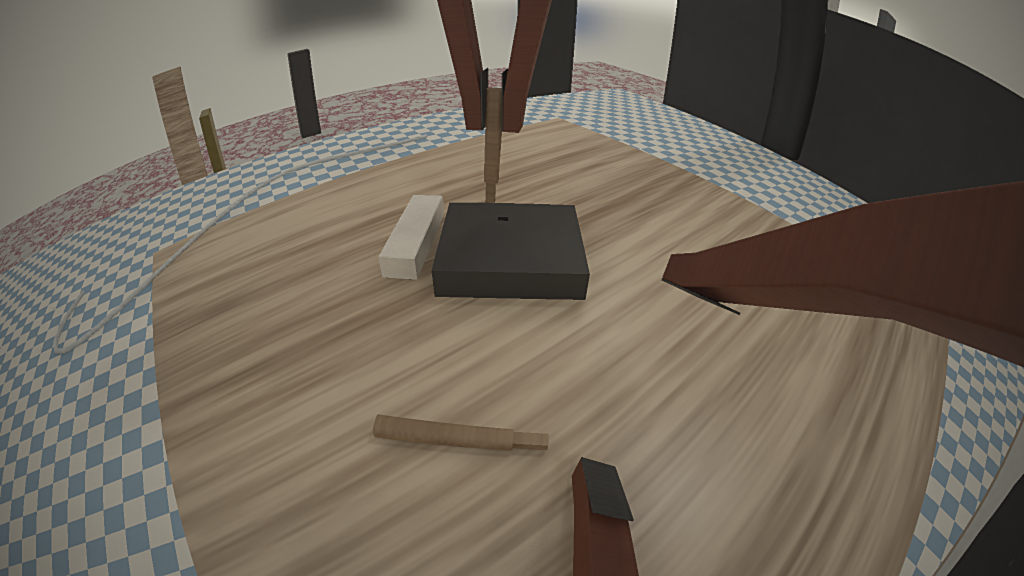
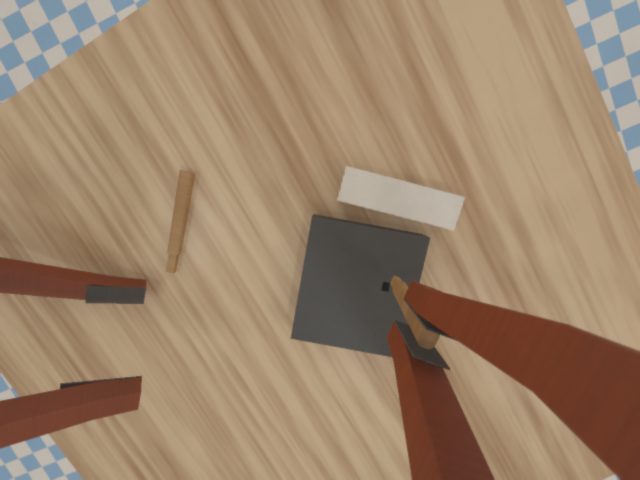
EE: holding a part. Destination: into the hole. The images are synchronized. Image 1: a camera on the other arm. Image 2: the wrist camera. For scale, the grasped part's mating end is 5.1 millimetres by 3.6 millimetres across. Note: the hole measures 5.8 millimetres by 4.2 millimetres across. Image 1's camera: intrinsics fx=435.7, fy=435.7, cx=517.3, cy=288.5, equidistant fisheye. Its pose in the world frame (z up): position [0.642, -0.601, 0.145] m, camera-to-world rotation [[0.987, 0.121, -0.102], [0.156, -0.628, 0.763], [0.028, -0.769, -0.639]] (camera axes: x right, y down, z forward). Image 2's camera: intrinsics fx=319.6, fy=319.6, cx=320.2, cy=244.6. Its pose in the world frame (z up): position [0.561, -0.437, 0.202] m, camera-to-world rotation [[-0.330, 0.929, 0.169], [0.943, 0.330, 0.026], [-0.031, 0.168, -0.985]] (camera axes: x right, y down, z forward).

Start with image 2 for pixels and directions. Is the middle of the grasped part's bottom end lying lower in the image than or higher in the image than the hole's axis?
Higher
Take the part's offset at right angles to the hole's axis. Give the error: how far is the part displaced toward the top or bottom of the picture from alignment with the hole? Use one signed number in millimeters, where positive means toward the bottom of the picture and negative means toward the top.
-7.0 mm
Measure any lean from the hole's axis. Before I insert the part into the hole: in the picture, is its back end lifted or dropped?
Dropped
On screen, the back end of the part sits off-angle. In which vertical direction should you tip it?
Up
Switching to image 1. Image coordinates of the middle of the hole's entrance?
(503, 218)
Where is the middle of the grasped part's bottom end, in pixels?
(490, 201)
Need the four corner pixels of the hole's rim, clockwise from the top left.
(498, 216), (508, 216), (508, 220), (497, 220)
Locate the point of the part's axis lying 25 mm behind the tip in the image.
(492, 161)
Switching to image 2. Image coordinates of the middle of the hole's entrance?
(385, 286)
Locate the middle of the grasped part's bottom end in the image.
(394, 280)
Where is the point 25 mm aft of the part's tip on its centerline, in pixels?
(404, 296)
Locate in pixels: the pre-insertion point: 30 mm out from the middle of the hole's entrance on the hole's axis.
(395, 304)
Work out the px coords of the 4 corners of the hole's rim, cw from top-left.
(383, 281), (390, 282), (388, 292), (381, 290)
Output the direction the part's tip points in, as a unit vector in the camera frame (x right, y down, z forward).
[0.04, -0.21, 0.98]
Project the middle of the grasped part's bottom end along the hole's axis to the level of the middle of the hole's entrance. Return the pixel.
(391, 275)
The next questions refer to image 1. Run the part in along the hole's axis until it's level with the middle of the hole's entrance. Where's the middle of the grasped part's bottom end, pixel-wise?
(490, 216)
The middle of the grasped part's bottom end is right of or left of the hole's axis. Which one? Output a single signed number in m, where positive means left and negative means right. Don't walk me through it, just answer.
0.0074
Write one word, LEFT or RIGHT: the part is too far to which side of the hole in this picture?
LEFT
